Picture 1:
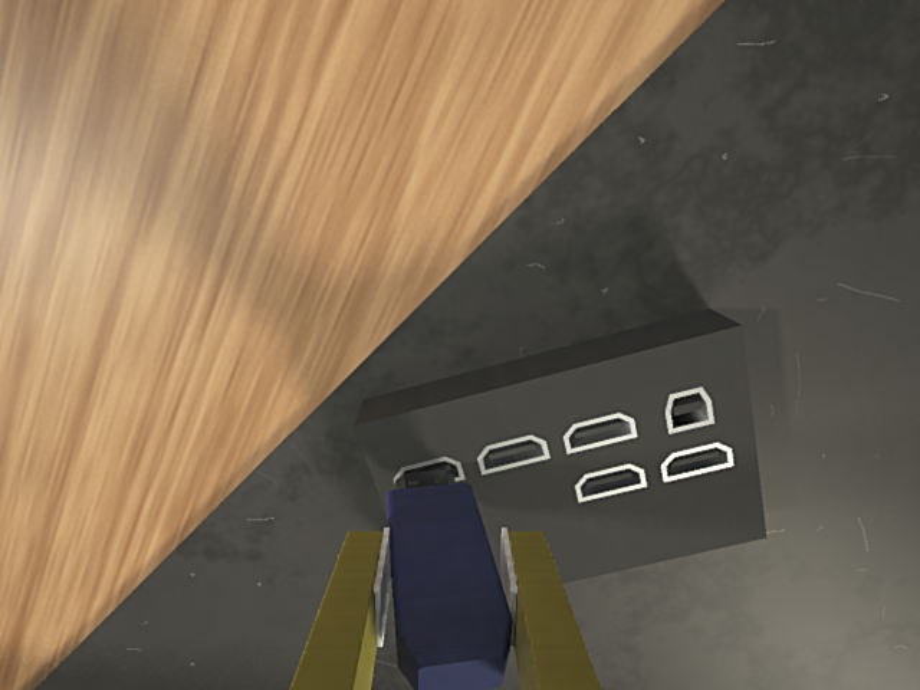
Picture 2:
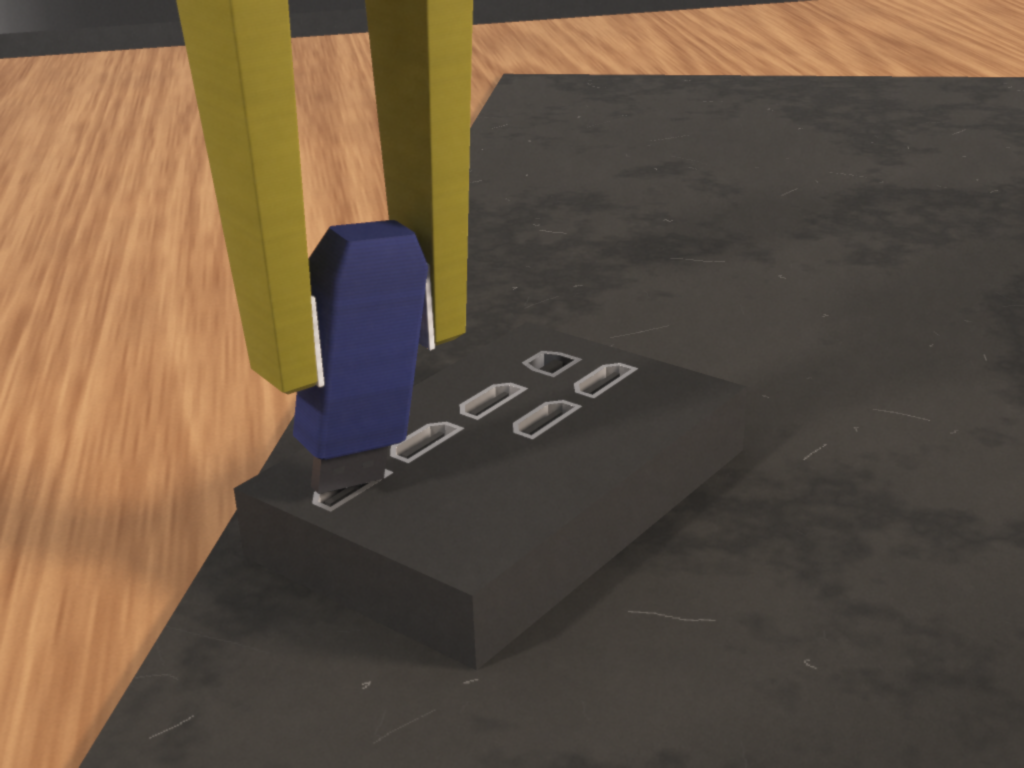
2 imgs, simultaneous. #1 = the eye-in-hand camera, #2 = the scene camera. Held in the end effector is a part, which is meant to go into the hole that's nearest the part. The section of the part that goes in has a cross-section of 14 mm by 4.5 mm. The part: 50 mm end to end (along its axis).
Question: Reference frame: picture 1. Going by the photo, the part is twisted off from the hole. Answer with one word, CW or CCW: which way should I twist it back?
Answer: CCW
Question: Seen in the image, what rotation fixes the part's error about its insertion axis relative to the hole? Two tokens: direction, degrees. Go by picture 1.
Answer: anticlockwise 16
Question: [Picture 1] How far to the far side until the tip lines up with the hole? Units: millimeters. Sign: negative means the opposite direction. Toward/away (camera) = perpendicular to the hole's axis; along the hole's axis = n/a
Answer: 0
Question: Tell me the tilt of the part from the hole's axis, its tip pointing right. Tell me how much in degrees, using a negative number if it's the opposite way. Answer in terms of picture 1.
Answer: -9
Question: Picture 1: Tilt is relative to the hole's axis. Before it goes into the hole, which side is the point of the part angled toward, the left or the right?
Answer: It's angled toward the left.
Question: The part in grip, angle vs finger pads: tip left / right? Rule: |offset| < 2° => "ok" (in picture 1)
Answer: Left
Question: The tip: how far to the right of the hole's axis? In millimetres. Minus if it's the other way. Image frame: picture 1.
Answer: -1
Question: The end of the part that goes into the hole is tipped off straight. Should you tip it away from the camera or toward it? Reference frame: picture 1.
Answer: away
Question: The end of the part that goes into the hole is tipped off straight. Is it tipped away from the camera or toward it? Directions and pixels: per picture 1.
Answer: toward
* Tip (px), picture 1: (424, 478)
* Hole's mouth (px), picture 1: (427, 474)
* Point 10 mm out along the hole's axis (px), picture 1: (426, 498)
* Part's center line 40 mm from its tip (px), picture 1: (451, 623)
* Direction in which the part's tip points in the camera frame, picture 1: [-0.15, -0.40, 0.91]
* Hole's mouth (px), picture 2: (348, 485)
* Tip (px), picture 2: (345, 481)
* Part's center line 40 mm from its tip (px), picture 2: (366, 282)
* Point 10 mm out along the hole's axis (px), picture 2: (343, 438)
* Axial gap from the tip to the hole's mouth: 1 mm
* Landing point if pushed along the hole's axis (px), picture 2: (345, 487)
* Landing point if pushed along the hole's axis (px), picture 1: (424, 475)
